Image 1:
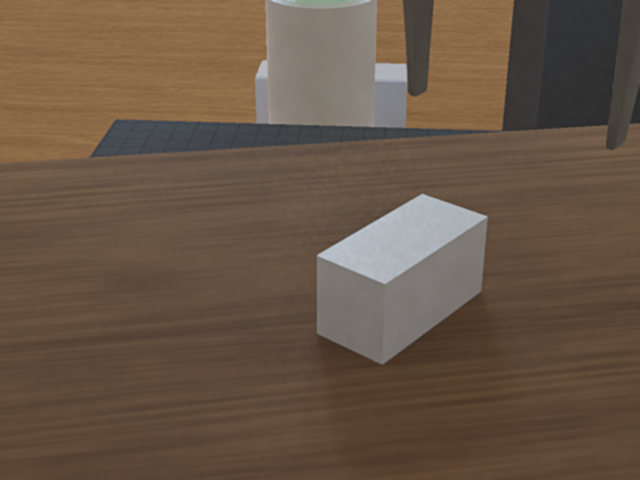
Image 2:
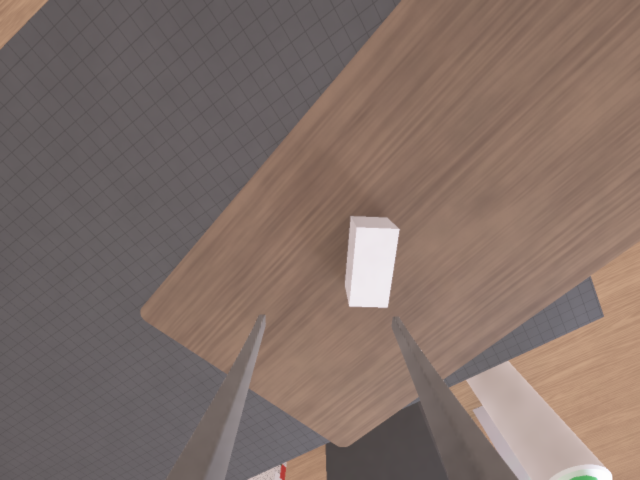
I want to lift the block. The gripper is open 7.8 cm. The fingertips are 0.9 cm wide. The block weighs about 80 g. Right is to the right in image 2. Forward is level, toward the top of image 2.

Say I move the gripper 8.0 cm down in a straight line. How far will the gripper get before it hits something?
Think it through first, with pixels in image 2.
Path of the gripper's tip: [329, 320] to [325, 265]
Height above the table: 9.6 cm to 1.6 cm
After 5.9 cm, a finger hits the block at [375, 281].
Answer: About 5.9 cm
